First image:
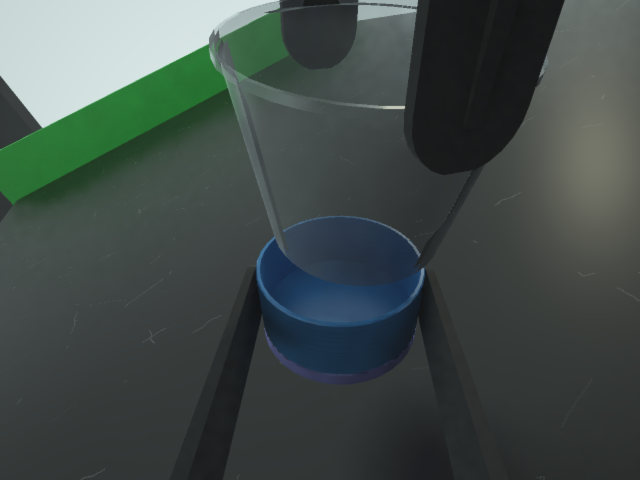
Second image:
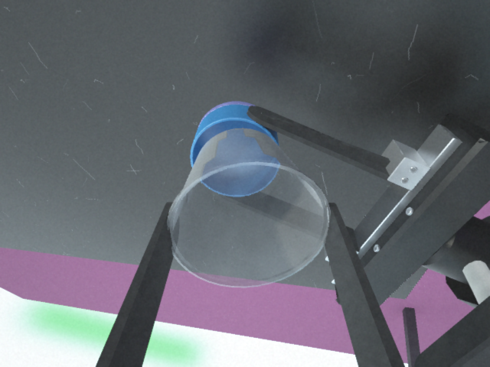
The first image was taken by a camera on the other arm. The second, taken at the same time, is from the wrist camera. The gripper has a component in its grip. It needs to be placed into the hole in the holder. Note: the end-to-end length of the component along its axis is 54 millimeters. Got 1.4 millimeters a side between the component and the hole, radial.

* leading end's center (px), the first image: (356, 223)
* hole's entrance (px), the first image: (339, 261)
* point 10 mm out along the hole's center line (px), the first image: (339, 237)
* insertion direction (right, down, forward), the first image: [0.02, 0.79, 0.61]
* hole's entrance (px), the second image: (235, 160)
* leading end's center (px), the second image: (240, 169)
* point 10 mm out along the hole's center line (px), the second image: (234, 169)
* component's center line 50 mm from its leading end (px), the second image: (249, 228)
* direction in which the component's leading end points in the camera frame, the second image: [-0.10, -0.55, 0.83]
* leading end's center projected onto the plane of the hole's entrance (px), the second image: (241, 155)
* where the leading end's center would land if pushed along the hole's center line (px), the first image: (354, 265)
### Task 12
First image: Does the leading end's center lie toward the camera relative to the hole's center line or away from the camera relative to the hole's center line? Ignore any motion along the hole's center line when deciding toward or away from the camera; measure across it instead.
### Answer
toward
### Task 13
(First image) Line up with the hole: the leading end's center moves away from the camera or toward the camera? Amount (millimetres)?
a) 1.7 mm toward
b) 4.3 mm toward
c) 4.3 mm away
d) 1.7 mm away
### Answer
d
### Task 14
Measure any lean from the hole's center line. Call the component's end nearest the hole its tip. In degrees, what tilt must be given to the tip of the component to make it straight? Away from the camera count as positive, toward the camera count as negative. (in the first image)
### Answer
-6°
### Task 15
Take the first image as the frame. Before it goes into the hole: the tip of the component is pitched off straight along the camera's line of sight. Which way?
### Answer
Away from the lens
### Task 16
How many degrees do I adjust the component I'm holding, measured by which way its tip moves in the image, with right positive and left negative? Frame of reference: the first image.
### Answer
3°
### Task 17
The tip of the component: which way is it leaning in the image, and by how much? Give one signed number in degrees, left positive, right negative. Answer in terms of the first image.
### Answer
3°
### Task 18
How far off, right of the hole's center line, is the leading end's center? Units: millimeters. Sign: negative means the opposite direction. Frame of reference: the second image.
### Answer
3.2
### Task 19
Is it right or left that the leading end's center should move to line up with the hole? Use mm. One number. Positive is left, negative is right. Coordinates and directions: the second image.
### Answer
3.2
